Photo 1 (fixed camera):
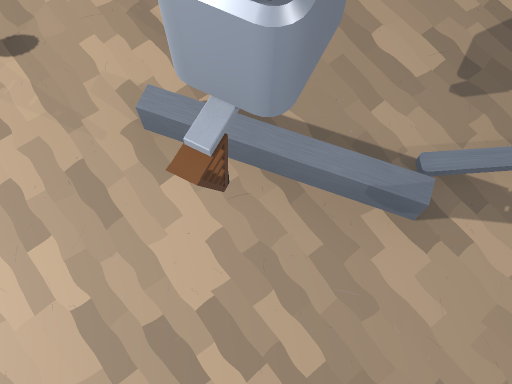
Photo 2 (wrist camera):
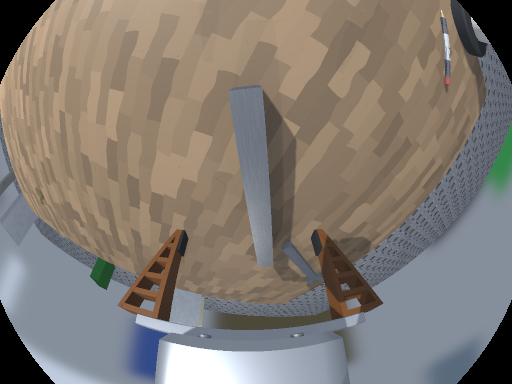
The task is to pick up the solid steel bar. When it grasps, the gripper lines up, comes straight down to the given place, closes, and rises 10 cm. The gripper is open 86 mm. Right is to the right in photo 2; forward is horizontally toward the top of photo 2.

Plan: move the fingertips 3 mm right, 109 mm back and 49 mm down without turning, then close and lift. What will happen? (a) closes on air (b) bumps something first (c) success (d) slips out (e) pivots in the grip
e

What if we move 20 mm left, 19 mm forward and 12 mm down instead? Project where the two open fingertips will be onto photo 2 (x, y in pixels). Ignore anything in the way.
(158, 202) and (284, 203)

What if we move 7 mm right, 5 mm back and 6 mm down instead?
(199, 232) and (317, 230)

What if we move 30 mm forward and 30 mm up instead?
(154, 243) and (341, 243)

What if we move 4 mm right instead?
(192, 234) and (317, 233)
